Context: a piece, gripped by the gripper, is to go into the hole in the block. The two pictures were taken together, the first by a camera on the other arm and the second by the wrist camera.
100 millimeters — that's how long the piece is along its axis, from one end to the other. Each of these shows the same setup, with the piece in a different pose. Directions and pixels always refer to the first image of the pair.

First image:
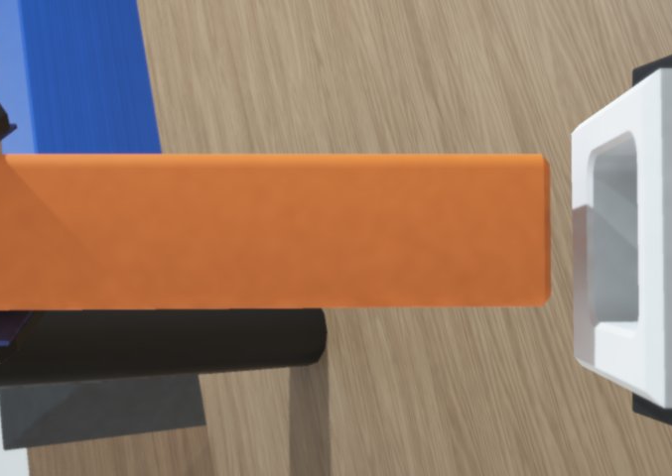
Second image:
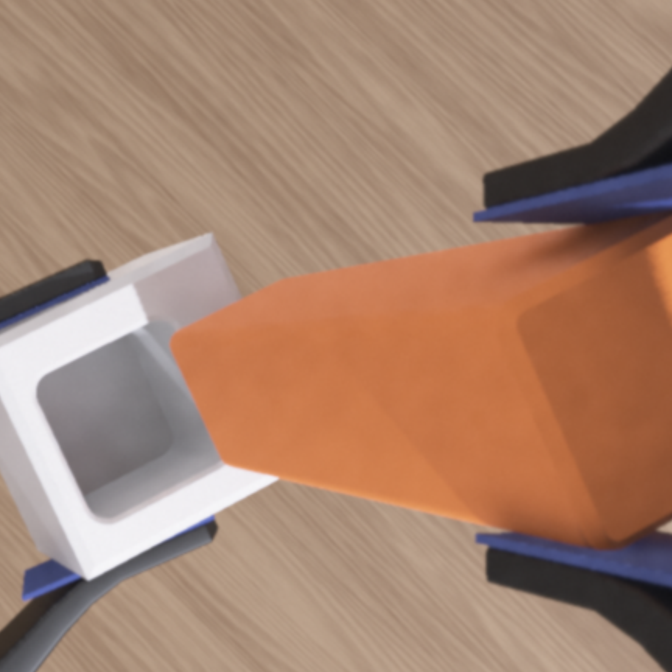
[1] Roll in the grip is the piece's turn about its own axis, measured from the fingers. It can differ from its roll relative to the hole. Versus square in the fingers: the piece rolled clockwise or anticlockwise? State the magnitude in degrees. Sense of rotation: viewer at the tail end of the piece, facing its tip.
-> 26° anticlockwise
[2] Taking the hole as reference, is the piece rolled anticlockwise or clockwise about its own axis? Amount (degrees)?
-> 0°
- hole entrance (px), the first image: (609, 236)

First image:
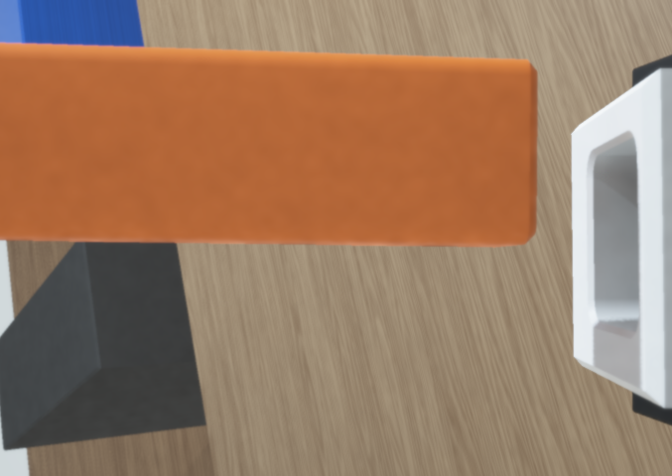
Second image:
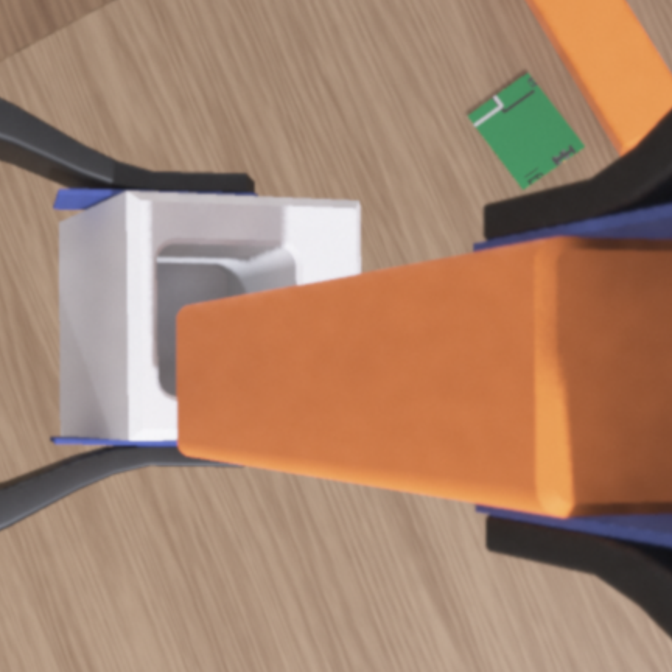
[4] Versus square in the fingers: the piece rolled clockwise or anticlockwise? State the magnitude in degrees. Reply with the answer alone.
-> 0°
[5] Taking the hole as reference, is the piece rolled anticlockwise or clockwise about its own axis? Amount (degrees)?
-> 0°
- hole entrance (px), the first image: (609, 236)

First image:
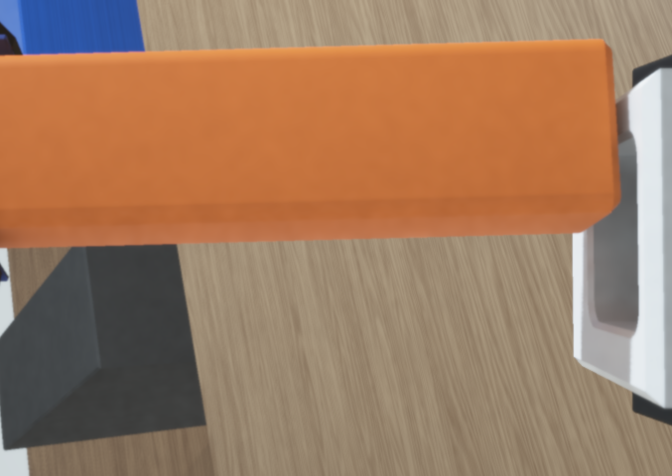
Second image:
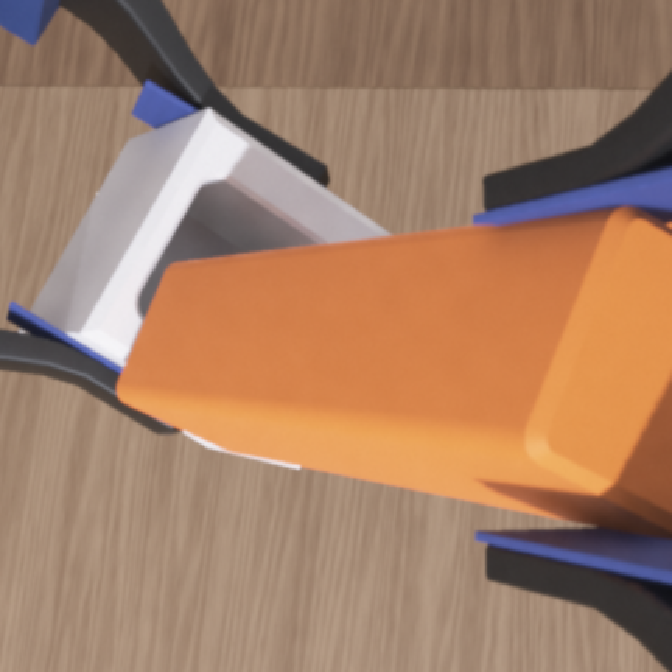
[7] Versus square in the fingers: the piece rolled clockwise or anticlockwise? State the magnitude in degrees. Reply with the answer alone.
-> 24° clockwise
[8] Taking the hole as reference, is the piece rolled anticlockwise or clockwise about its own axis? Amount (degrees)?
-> 6° anticlockwise
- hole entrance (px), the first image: (609, 236)

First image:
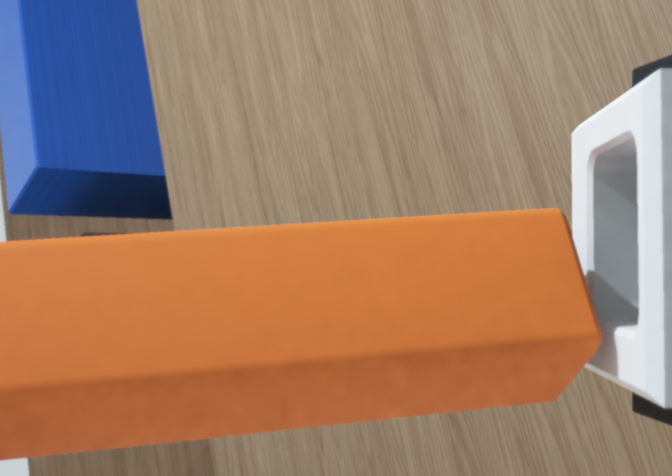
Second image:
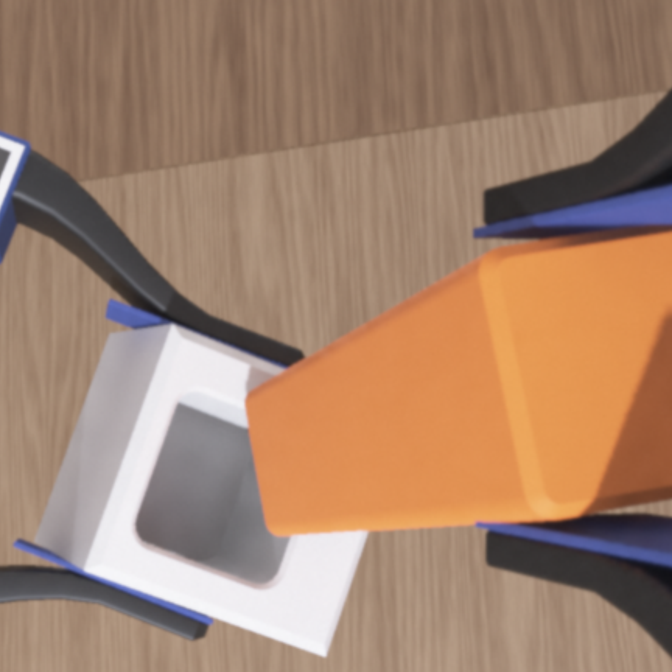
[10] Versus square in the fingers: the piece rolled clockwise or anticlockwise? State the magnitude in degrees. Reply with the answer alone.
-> 9° anticlockwise
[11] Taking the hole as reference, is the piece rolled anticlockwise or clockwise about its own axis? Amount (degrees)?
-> 29° anticlockwise
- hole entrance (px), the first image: (609, 236)
